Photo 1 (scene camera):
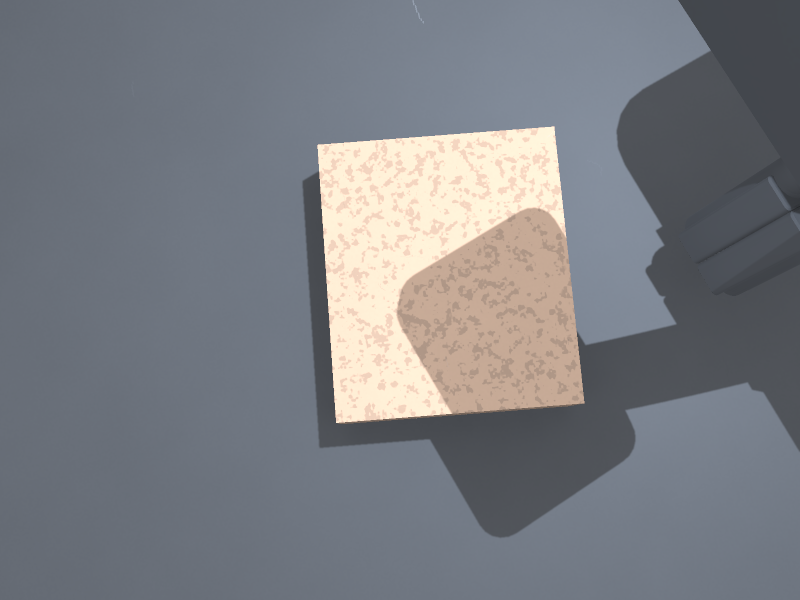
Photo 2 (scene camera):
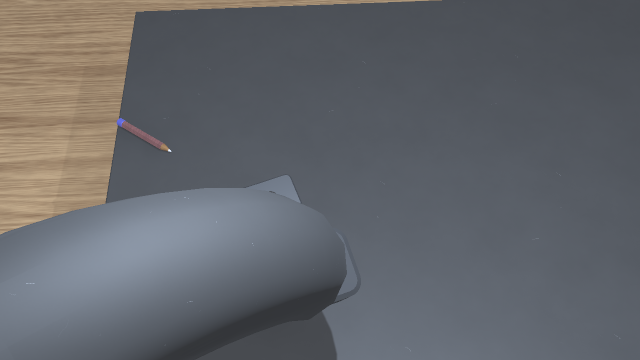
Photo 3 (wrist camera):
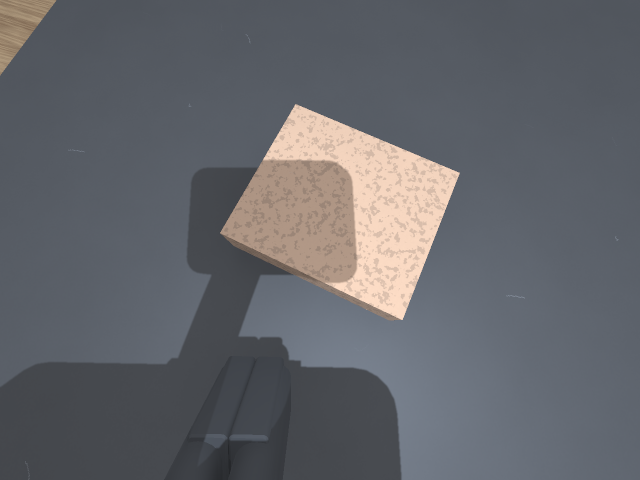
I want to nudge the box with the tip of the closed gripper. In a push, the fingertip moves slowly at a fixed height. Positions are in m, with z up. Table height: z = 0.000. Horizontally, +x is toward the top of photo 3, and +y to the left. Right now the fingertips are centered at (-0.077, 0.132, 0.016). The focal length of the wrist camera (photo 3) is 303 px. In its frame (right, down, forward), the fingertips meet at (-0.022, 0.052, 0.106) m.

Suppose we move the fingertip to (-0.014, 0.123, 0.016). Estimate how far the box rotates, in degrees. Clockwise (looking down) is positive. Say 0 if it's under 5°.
24

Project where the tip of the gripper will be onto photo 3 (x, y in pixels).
(286, 216)

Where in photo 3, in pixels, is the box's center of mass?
(341, 211)

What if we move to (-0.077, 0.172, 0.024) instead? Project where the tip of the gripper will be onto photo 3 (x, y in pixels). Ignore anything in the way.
(126, 396)

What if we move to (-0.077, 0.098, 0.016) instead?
(353, 389)

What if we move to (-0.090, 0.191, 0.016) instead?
(75, 430)
